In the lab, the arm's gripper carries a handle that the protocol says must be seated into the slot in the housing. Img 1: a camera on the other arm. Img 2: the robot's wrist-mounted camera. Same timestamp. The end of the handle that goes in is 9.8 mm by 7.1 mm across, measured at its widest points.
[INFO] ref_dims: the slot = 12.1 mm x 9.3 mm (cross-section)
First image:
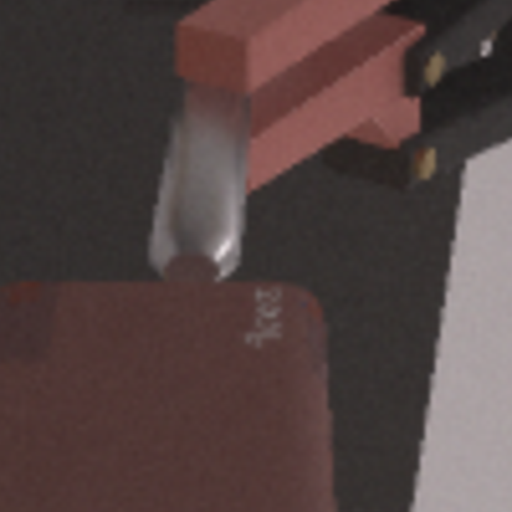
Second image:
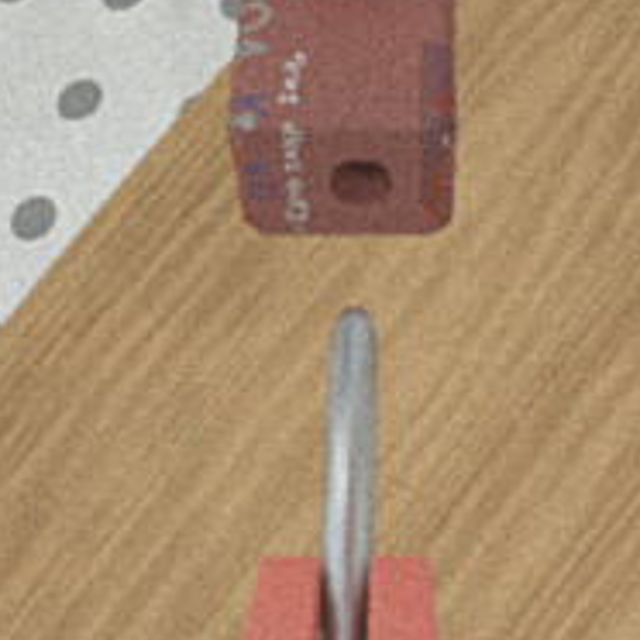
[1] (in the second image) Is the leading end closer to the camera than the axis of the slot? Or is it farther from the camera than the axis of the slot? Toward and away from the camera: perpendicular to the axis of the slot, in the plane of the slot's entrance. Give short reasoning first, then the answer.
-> The second image: leading end at x=354, y=317, slot at x=361, y=182
The first image: leading end at x=192, y=271, slot at x=160, y=400
Let g be the gap along the axis, d the offset away from the second image's camera, and s the offset to the right in the second image
s ≈ -0.3 mm
In the second image it looks 19.1 mm out along the axis: 0.81 g + 0.59 d = 19.1
In the first image it looks 2.4 mm across the axis (right is positive): -0.99 d - 0.12 s = 2.4
Solving: g = 25.3 mm, d = -2.4 mm
So: Closer
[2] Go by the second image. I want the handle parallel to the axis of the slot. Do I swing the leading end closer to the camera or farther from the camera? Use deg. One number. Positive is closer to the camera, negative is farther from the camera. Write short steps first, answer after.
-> Leading end at x=354, y=317
30 mm back along its center line: x=348, y=510
If it were straight, that would be at x=349, y=513
The difference has a component of 3.5 px closer to the camera
At about 2.85 px/mm, that's 3.5 / 2.85 = 1.2 mm
Its rear end leans asin(1.2 / 30) = 2° that way, so its leading end points farther from the camera
So: 2
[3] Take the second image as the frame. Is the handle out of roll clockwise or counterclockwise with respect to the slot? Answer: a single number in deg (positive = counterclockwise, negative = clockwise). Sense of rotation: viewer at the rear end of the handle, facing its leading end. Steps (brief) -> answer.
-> Across its leading end, its midline runs from x=340, y=317 to x=369, y=317
Matched to the slot, that would run from x=340, y=317 to x=369, y=317
So it's rolled about 0°
So: 0
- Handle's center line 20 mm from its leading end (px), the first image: x=203, y=186
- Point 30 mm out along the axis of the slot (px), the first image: x=170, y=248
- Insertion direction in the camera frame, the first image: [0.01, 0.63, -0.78]
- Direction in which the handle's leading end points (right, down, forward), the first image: [-0.03, 0.63, -0.78]
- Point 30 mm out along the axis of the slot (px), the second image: x=356, y=354
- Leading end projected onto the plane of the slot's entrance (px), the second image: x=359, y=173
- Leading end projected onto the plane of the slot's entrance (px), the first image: x=185, y=402
